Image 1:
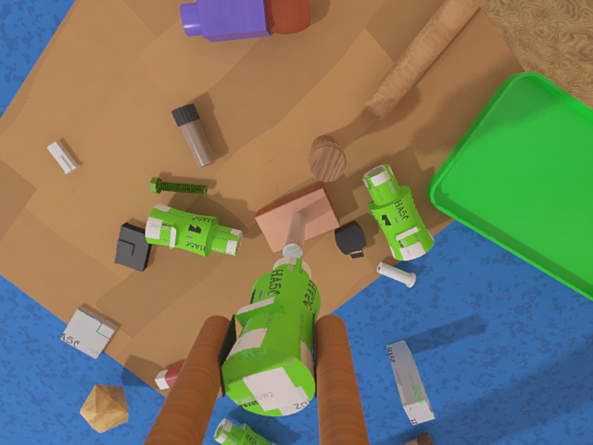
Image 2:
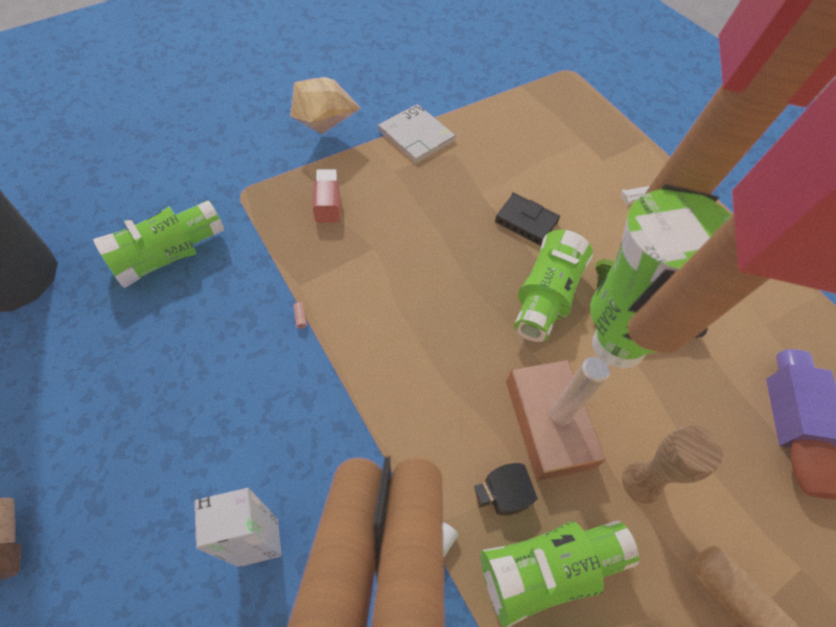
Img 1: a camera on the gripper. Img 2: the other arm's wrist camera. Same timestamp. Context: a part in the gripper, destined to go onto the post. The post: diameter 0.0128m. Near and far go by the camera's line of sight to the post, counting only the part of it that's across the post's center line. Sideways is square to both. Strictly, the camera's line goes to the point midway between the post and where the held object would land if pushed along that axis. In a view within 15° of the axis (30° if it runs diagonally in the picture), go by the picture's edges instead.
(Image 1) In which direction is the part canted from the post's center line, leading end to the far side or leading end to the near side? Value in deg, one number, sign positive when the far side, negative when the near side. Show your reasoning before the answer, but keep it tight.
If it were straight, the part would be seen about 29° from end-on
It's seen about 34° from end-on
Its tail end leans 34 - 29 = 5° to the far side, so its leading end points to the near side
Final answer: -5
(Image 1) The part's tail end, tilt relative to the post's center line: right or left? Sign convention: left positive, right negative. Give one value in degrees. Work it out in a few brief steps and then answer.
Leading end at [291, 273]
50 mm back along its center line: [277, 338]
If it were straight, that would be at [282, 331]
The difference has a component of 4.3 px left
At about 2.36 px/mm, that's 4.3 / 2.36 = 1.8 mm
Its tail end leans asin(1.8 / 50) = 2° that way, so its leading end points right
Final answer: 2
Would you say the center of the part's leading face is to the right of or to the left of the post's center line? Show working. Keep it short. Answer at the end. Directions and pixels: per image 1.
Leading end at [291, 273], post at [292, 253]
Gap along the axis ≈ 26.8 mm
Pushed straight on, it lands at [294, 252]
Its miss has a component of 2.2 px right
Scale that way ≈ 1.57 px/mm
Offset = 2.2 / 1.57 = 1.4 mm
Final answer: Right
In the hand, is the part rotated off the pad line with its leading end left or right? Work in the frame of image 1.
Right
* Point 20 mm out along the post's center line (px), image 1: [290, 268]
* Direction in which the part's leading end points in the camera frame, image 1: [0.11, -0.41, 0.90]
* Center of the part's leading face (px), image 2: [618, 345]
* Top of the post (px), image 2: [596, 368]
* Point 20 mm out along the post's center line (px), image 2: [611, 349]
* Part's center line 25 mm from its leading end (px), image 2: [636, 312]
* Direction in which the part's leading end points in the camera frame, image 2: [0.01, 0.57, 0.82]
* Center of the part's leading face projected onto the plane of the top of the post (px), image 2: [598, 371]
